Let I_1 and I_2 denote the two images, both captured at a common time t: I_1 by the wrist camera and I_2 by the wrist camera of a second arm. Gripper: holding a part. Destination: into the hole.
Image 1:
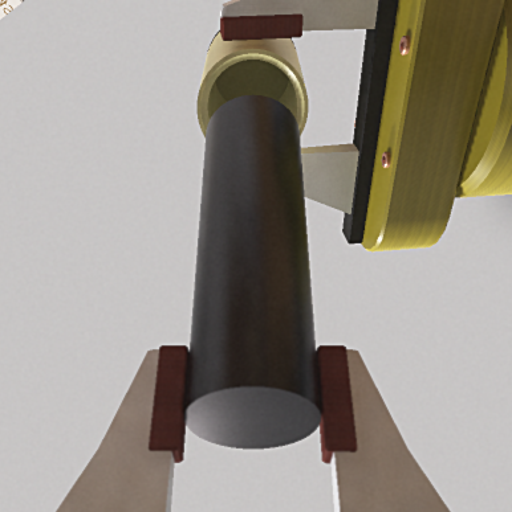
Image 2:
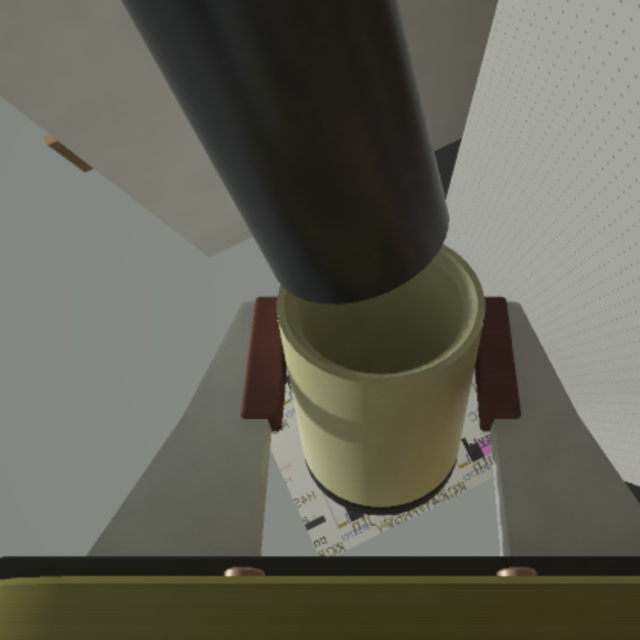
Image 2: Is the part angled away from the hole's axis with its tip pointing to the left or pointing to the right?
Right
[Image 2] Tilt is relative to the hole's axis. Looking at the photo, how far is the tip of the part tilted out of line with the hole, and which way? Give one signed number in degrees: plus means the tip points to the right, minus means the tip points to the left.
14.9°
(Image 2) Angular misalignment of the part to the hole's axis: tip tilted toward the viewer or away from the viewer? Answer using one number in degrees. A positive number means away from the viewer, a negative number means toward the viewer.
-0.7
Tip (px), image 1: (252, 139)
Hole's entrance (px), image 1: (252, 110)
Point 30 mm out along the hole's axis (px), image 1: (253, 147)
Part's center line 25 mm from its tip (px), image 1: (252, 196)
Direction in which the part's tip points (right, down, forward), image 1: [0.01, -0.83, 0.55]
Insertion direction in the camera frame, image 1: [0.01, -0.67, 0.75]
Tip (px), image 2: (357, 233)
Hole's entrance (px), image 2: (380, 298)
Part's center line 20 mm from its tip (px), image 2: (312, 118)
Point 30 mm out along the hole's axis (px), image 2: (380, 143)
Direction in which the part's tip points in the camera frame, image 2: [0.26, 0.63, 0.73]
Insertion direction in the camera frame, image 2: [0.00, 0.65, 0.76]
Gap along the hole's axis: 14.3 mm
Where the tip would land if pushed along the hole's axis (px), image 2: (360, 298)
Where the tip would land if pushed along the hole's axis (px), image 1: (252, 122)
